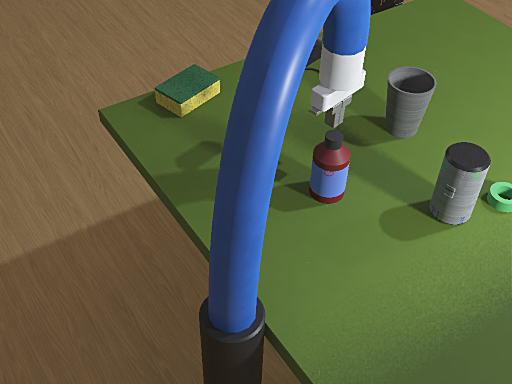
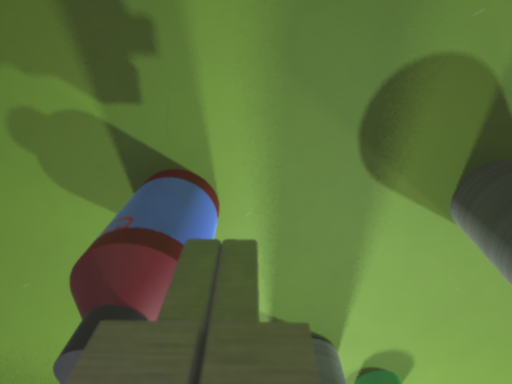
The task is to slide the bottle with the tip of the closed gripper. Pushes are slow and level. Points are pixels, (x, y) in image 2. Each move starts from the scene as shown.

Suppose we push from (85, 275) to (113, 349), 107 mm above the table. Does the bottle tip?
Yes.

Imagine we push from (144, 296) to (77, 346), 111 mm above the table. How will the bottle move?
It starts to tip over.
